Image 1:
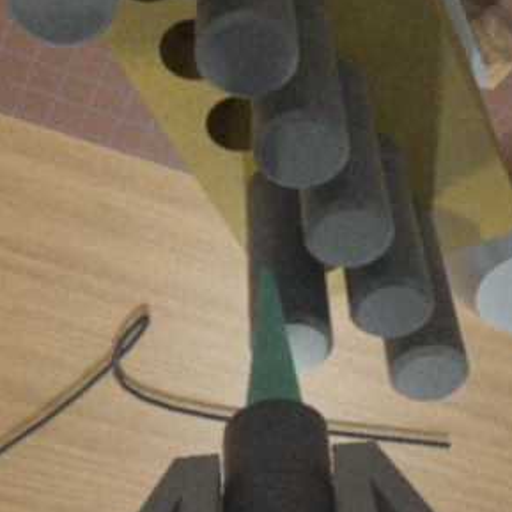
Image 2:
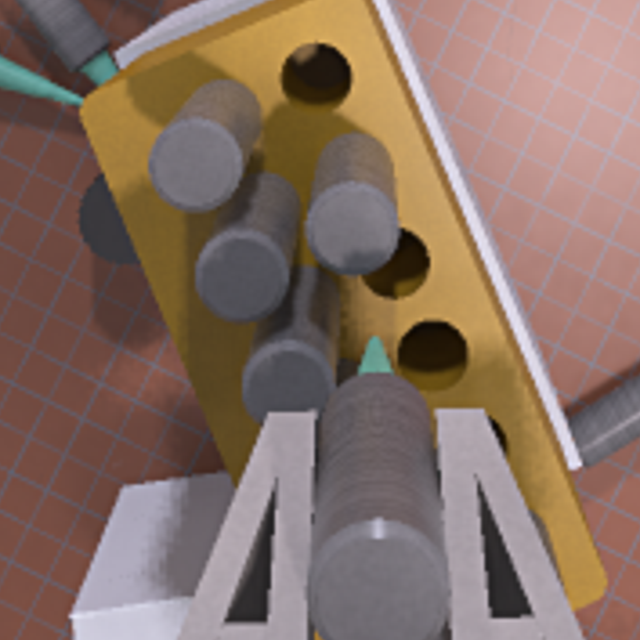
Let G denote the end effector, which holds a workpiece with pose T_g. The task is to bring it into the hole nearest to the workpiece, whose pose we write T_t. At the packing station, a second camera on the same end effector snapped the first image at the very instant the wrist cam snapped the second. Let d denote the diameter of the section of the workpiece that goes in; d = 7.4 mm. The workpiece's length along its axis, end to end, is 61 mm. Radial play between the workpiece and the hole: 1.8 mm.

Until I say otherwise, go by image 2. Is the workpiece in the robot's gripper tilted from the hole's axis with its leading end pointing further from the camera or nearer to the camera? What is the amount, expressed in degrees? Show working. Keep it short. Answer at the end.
If it were straight, the workpiece would be seen about 19° from end-on
It's seen about 19° from end-on
Its rear end leans 19 - 19 = 0°
Final answer: 0 degrees
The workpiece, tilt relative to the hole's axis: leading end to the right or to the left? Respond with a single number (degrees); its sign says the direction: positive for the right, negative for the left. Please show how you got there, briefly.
Leading end at (374, 342)
50 mm back along its center line: (377, 534)
If it were straight, that would be at (377, 534)
The difference has a component of 0.0 px to the right
At about 11.28 px/mm, that's 0.0 / 11.28 = 0.0 mm
Its rear end leans asin(0.0 / 50) = 0° that way
Final answer: 0
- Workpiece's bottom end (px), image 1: (267, 271)
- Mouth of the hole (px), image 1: (240, 124)
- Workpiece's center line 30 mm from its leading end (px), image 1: (276, 458)
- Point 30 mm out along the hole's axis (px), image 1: (243, 251)
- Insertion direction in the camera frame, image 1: [-0.09, -0.58, 0.81]
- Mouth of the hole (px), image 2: (394, 263)
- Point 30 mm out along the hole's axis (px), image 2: (398, 328)
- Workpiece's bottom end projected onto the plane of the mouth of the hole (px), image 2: (373, 264)
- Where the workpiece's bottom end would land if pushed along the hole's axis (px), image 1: (259, 121)
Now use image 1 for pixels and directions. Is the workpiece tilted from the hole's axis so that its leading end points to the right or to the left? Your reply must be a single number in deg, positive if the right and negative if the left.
0
